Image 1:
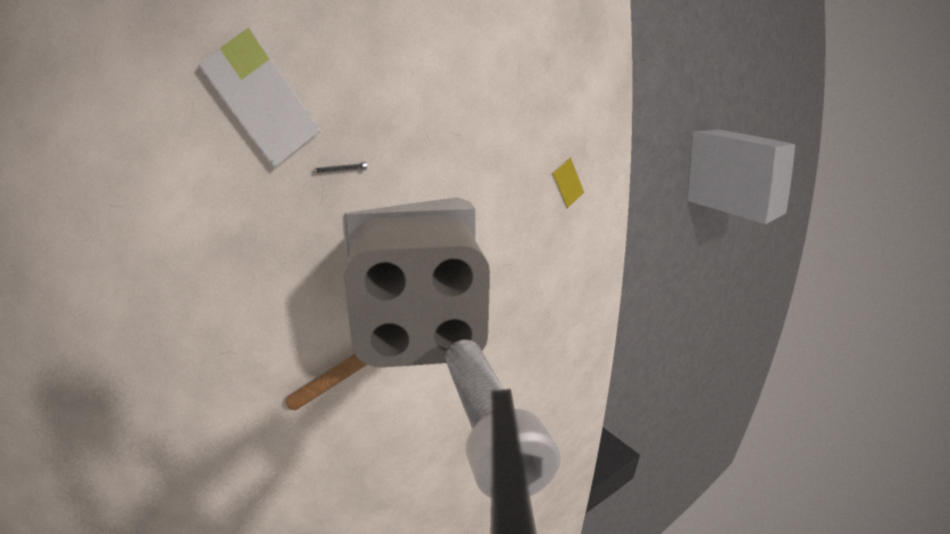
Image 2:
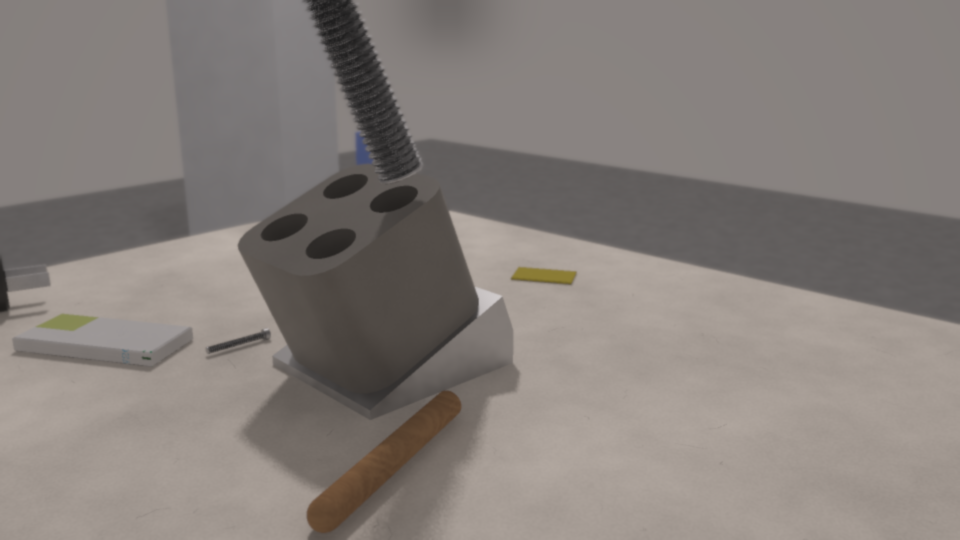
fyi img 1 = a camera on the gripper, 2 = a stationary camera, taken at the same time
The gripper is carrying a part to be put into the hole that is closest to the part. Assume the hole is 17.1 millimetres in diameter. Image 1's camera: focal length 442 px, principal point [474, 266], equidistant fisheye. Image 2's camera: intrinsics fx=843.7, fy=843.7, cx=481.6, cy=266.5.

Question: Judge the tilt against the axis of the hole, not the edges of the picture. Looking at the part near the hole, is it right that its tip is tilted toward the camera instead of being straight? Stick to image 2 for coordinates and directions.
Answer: Yes

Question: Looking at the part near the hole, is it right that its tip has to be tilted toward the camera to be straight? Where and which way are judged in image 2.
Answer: No

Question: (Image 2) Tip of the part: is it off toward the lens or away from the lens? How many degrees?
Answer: Toward the lens, 8°

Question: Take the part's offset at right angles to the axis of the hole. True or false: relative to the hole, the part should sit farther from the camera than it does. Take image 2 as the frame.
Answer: True

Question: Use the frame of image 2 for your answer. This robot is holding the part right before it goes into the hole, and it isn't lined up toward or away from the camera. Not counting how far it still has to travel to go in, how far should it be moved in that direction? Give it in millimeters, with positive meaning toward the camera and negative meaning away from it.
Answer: -2.7 mm

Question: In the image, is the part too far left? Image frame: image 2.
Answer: No

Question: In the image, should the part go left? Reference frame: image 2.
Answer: Yes

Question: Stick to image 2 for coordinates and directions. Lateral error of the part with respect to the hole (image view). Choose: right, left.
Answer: Right

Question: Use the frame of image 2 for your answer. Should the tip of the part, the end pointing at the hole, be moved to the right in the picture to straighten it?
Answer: No

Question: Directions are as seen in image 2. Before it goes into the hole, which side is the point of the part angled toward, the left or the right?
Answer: It's angled toward the right.

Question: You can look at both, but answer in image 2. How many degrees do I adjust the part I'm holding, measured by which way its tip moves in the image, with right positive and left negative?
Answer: -2°
